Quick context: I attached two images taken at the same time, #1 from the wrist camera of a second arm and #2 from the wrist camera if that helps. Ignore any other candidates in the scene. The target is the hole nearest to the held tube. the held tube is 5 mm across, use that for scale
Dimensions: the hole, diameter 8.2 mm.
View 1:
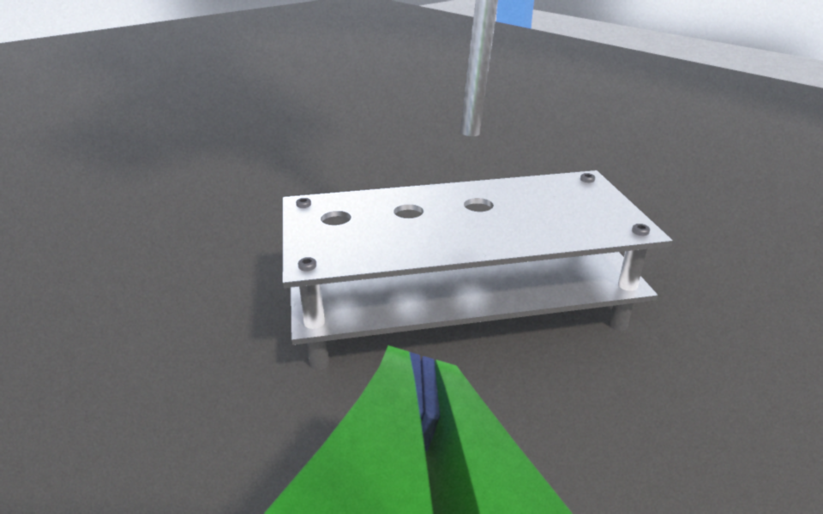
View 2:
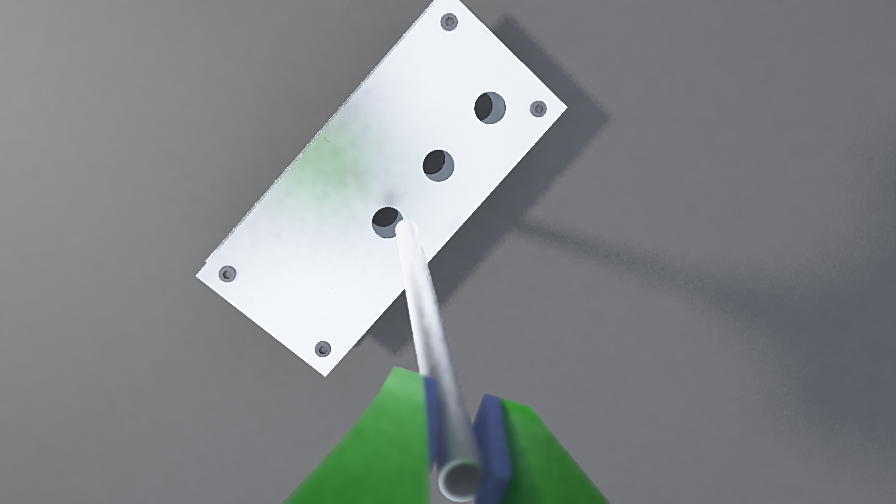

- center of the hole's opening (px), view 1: (478, 204)
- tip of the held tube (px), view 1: (469, 132)
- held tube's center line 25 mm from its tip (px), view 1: (483, 28)
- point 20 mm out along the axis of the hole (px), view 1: (483, 134)
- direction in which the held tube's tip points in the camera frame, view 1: [-0.07, 0.86, 0.51]
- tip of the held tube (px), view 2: (406, 230)
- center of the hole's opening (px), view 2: (387, 222)
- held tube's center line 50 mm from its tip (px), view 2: (423, 307)
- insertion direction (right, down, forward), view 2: [-0.15, -0.21, 0.97]
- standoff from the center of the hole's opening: 20.4 mm
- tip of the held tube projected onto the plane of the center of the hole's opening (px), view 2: (398, 215)
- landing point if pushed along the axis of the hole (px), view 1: (466, 204)

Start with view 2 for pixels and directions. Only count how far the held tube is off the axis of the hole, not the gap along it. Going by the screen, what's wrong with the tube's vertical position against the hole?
It's high

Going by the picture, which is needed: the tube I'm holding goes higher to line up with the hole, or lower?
lower

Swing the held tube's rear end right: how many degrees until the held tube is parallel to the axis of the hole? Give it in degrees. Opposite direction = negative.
2

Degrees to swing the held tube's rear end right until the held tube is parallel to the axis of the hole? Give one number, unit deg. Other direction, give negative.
2

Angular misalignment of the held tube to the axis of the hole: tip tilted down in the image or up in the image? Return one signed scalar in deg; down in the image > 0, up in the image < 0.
-4

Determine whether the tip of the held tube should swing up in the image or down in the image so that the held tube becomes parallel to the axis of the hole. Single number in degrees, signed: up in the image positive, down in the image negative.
-4

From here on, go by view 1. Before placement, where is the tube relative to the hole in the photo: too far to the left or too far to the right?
It's too far to the left.

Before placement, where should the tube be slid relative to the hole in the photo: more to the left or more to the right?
It should be slid more to the right.
